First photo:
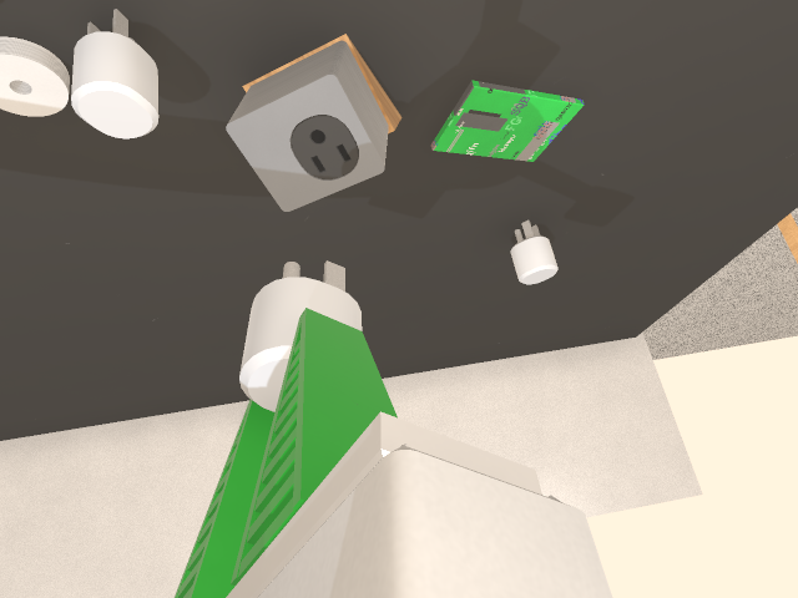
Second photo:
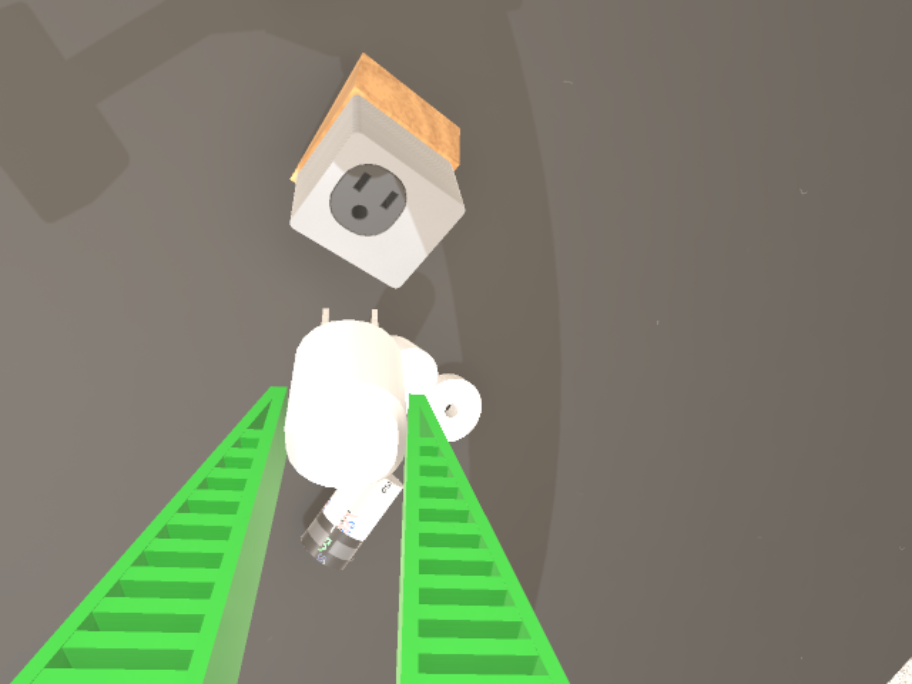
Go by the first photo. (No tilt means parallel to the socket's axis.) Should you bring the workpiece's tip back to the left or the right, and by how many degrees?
The right, 6°
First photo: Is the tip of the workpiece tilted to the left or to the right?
The tip is tilted to the left.
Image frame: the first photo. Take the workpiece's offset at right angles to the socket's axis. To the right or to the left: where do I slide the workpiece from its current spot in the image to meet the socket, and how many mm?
To the left, 5.9 mm
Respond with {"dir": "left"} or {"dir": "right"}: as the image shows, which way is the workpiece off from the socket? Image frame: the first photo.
{"dir": "right"}
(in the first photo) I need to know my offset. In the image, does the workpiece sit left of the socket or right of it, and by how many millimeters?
Right of it, 5.9 mm
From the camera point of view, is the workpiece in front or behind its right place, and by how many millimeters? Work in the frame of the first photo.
In front, 5.7 mm
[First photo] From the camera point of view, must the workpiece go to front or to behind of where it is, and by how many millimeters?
To behind, 5.7 mm
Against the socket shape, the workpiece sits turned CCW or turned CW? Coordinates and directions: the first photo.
CCW
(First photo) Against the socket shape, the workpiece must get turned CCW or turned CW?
CW
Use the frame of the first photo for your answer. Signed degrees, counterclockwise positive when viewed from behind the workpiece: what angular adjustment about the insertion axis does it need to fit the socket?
-34
